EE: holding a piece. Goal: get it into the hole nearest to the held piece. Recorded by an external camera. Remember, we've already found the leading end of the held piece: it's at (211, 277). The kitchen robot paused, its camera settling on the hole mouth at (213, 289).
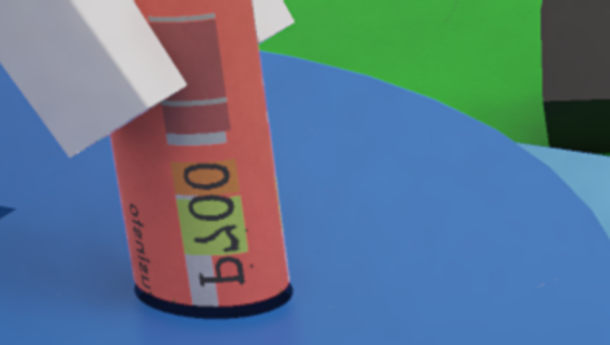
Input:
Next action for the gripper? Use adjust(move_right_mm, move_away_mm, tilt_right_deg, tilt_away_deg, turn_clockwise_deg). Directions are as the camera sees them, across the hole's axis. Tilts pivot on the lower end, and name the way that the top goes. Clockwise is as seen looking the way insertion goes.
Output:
adjust(0.0, 0.0, 0, 0, 0)
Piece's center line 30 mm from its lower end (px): (175, 38)
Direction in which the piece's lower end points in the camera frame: [0.06, 0.88, 0.48]
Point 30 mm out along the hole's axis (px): (177, 52)
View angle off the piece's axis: 64.9 degrees
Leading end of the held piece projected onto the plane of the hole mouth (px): (213, 289)
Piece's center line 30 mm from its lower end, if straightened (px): (175, 38)
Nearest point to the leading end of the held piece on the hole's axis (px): (211, 277)
